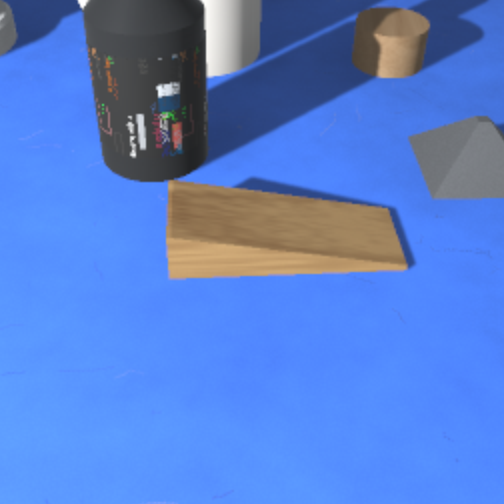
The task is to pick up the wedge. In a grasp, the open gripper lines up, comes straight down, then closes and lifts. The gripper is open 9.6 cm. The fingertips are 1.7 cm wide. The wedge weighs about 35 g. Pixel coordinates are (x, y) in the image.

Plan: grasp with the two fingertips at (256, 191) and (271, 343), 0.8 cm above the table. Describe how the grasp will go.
It's held firmly, and lifts cleanly.
